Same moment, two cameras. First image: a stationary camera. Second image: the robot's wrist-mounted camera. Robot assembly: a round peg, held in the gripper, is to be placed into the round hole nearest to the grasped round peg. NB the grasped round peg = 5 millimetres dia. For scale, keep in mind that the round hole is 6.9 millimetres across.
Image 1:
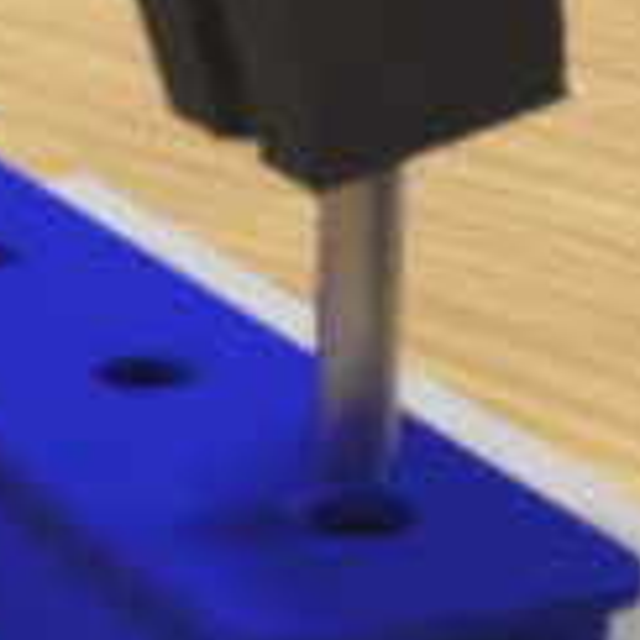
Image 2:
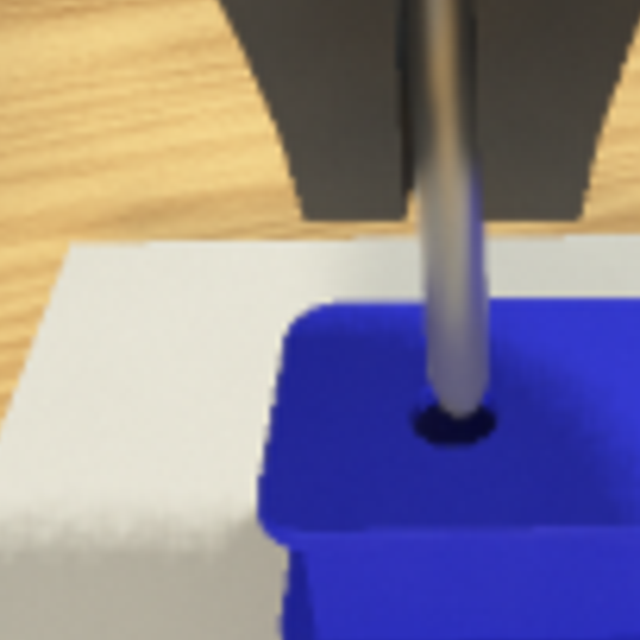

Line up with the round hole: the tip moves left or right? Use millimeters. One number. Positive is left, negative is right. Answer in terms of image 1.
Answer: 0.0
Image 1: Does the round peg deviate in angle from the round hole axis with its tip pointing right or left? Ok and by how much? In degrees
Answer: 0°
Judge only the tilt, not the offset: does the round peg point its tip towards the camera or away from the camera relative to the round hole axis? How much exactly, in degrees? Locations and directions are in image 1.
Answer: 0°
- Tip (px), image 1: [354, 479]
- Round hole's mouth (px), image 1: [353, 513]
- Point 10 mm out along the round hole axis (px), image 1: [358, 349]
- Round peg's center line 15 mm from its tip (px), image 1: [361, 230]
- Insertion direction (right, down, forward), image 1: [0.00, 0.95, 0.31]
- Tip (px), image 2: [460, 398]
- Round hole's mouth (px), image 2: [454, 412]
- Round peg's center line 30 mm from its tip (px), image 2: [444, 79]
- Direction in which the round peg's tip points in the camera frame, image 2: [0.00, 0.79, 0.62]
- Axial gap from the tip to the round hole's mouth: 1.9 mm
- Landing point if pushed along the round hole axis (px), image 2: [461, 415]
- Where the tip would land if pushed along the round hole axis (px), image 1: [353, 509]
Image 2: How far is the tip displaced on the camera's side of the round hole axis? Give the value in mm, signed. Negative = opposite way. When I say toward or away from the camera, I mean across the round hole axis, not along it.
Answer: +0.3
